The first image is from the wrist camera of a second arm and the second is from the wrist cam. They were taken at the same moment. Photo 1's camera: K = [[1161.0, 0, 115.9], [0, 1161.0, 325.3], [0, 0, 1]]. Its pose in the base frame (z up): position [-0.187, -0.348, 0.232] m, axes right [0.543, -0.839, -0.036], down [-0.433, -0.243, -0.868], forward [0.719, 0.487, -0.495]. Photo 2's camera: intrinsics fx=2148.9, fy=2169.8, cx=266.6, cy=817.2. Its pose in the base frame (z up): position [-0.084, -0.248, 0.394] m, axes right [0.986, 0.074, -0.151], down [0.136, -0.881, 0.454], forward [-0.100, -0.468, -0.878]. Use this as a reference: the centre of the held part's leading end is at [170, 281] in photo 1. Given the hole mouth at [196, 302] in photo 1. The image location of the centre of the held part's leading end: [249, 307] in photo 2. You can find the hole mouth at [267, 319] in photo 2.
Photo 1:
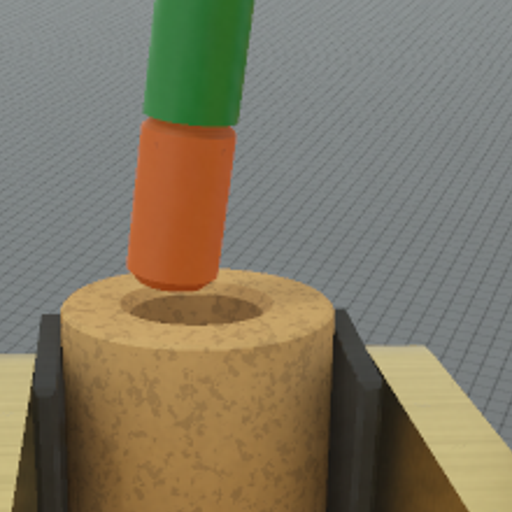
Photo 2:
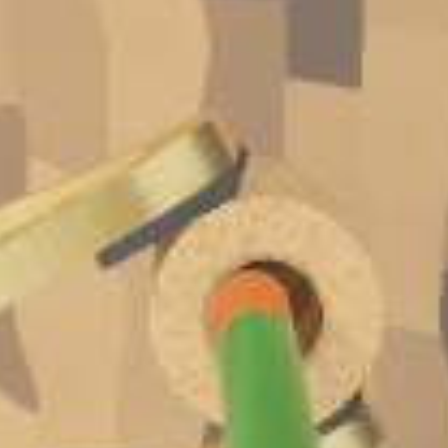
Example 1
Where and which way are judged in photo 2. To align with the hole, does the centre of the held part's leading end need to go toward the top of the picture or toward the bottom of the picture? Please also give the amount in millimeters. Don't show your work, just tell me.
down, 1.5 mm
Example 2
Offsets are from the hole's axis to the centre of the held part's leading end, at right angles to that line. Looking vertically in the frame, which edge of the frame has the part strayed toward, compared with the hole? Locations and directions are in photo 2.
The top edge
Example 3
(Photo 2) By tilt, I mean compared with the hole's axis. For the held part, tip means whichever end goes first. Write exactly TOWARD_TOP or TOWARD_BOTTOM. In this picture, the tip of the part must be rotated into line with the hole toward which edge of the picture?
TOWARD_BOTTOM
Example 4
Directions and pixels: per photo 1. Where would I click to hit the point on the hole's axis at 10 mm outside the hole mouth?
[196, 185]
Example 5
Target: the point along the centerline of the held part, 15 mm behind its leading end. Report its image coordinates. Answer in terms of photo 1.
[192, 102]
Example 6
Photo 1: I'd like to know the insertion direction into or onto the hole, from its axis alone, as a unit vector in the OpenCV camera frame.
[0.02, 0.95, 0.31]
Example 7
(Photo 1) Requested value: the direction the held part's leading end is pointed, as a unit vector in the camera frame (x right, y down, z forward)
[-0.10, 0.93, 0.35]
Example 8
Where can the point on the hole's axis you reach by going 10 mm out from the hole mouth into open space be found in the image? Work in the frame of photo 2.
[271, 337]
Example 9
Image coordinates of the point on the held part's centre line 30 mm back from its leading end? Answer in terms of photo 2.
[266, 408]
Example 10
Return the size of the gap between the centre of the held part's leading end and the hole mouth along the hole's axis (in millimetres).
2.1 mm
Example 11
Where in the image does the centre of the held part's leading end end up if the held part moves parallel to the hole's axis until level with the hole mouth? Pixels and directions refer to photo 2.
[249, 303]
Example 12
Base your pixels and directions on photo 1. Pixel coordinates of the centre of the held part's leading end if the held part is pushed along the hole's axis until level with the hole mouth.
[170, 305]
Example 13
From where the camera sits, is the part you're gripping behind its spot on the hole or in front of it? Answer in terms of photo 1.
In front
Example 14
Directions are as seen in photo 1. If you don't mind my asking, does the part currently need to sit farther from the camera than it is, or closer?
farther
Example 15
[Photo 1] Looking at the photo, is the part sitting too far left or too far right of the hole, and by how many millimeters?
Too far left, 2.2 mm
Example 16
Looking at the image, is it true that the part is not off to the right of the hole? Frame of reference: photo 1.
Yes
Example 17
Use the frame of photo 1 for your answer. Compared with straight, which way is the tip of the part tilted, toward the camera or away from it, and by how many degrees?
Away from the camera, 2°
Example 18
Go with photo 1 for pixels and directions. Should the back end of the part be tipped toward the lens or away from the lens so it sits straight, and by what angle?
Away from the lens, 2°
